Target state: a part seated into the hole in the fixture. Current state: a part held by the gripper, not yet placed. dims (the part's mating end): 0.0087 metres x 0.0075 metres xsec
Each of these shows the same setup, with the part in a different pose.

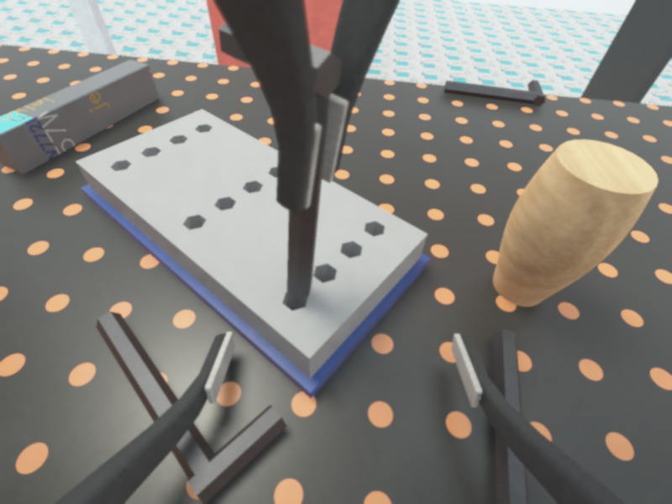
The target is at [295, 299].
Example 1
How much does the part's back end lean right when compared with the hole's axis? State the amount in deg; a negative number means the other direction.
+4

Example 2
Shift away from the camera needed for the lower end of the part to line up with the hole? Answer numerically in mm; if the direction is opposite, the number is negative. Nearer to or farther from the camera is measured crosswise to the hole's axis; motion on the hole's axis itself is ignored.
-2.1

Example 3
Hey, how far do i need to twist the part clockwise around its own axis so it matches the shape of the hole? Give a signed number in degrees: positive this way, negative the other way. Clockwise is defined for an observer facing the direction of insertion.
0

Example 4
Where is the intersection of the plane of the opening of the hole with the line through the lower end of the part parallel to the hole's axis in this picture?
[299, 294]

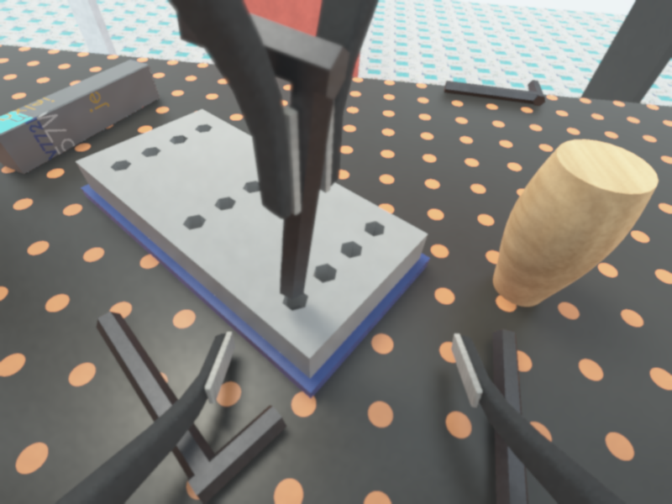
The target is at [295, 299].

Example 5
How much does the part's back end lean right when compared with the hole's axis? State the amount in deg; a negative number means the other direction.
+6

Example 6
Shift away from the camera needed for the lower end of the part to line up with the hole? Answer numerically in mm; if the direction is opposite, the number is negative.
+1.6

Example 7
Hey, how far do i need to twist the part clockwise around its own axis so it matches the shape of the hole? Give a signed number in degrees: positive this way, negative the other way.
+15

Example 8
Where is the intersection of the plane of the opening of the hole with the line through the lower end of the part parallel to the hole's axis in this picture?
[292, 303]

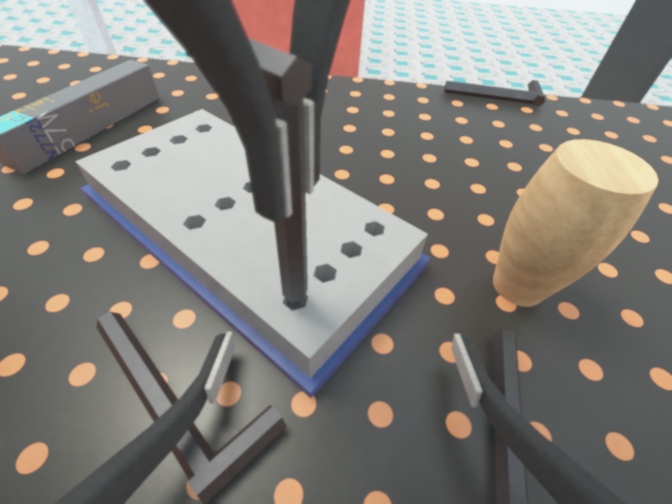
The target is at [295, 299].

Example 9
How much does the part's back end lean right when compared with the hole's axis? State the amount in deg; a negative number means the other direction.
0

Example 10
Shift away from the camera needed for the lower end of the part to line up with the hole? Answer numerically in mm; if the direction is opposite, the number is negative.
+0.1

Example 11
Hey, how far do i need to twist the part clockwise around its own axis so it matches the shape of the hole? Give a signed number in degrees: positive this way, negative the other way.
0

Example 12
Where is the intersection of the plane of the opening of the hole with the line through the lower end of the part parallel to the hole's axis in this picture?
[295, 299]

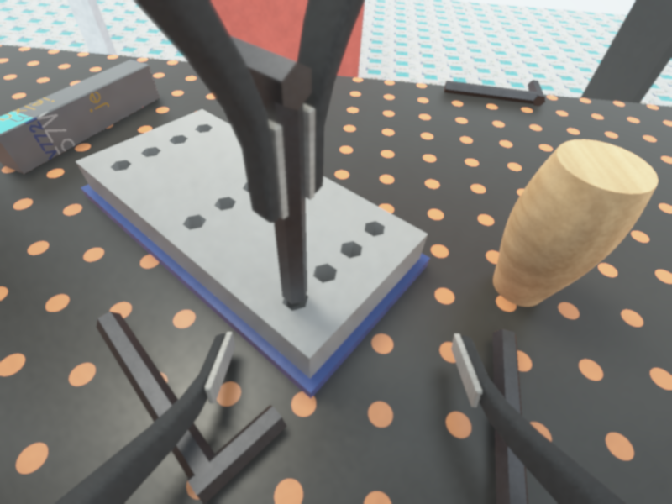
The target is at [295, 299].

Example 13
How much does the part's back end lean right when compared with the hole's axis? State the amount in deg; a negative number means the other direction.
0

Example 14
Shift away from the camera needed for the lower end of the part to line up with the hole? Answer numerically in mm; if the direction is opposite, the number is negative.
0.0

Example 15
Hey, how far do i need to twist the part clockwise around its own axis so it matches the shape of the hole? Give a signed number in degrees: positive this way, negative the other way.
0

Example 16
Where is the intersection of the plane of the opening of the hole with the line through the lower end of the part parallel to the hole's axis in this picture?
[295, 299]

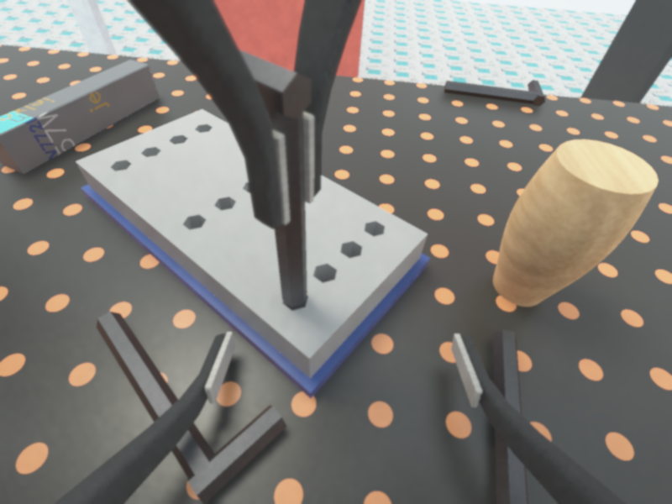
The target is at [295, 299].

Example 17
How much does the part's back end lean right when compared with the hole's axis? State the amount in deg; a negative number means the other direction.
0

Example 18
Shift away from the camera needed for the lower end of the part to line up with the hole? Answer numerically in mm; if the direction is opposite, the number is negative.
-0.2

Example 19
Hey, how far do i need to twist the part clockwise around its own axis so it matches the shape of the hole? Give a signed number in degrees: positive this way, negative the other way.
0

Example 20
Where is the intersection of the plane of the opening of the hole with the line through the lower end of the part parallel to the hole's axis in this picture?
[295, 299]

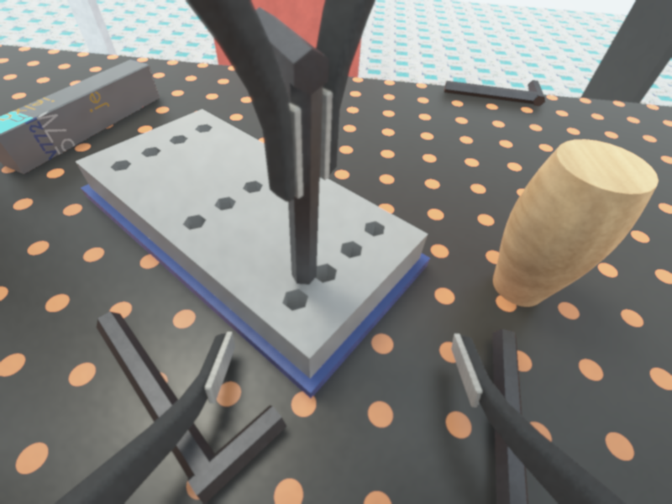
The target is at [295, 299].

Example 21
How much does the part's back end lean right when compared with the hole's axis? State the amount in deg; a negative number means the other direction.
+1

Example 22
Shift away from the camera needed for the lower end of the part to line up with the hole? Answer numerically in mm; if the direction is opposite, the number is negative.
-7.5

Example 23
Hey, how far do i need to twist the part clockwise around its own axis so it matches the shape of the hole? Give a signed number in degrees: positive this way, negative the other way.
-22

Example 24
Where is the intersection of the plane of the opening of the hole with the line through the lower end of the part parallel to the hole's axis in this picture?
[304, 281]
